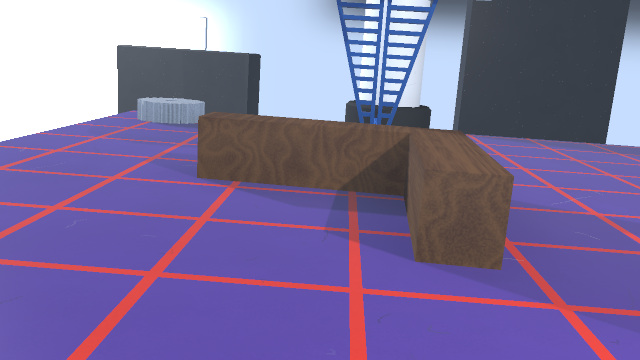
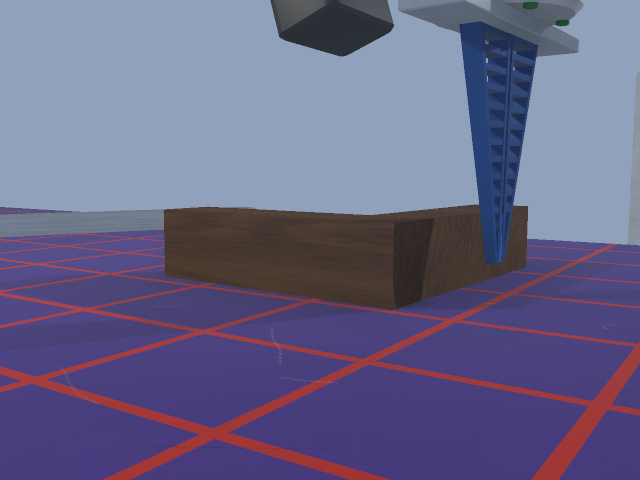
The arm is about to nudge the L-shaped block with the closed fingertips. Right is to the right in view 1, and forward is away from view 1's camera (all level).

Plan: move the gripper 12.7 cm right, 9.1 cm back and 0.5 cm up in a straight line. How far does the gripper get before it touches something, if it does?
About 3.4 cm
